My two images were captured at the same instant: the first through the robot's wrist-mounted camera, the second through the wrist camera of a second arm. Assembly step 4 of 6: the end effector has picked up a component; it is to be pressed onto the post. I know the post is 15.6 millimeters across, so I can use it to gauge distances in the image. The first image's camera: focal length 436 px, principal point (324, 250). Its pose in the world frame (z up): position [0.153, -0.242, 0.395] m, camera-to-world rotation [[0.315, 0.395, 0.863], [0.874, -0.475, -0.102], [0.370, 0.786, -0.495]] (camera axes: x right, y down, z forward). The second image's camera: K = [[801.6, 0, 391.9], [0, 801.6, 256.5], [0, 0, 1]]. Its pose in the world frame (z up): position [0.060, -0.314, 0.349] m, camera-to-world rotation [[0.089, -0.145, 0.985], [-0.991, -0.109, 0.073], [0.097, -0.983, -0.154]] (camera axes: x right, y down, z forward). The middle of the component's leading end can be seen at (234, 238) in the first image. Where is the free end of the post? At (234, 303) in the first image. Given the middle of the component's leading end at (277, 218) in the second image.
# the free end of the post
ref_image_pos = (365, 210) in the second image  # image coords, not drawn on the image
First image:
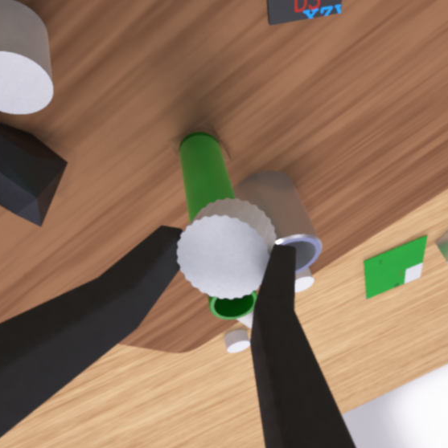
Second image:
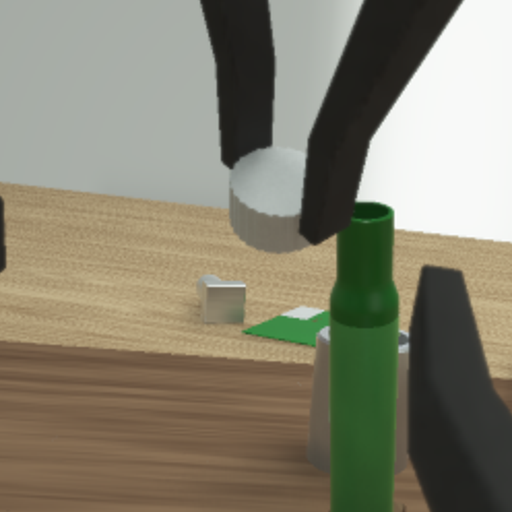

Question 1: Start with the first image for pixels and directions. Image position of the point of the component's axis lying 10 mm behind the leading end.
(225, 254)
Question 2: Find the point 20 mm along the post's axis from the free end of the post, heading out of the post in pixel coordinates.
(245, 352)
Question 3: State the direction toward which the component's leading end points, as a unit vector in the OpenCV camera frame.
[0.03, -0.42, 0.91]
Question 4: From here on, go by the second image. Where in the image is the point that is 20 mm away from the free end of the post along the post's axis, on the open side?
(366, 137)
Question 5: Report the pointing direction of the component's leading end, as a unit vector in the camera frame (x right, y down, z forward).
[-0.15, 0.65, 0.74]
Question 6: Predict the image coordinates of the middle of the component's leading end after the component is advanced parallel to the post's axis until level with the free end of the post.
(278, 248)
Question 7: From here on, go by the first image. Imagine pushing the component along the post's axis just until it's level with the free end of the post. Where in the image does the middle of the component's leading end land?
(229, 221)
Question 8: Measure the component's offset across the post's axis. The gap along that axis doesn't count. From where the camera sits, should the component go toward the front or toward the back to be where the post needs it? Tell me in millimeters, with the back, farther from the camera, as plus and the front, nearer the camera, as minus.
+32.3 mm
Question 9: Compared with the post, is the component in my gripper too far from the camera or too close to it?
It's too close to the camera.
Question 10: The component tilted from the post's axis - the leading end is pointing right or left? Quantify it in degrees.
Right, 18°
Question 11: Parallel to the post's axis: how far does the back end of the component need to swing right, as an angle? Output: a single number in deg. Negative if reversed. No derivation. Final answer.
18
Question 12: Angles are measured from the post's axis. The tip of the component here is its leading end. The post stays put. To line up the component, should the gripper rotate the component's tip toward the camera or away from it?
Rotate the tip 18° toward the camera.
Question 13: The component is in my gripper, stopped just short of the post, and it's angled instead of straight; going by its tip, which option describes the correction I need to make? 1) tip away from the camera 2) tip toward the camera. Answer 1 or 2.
2
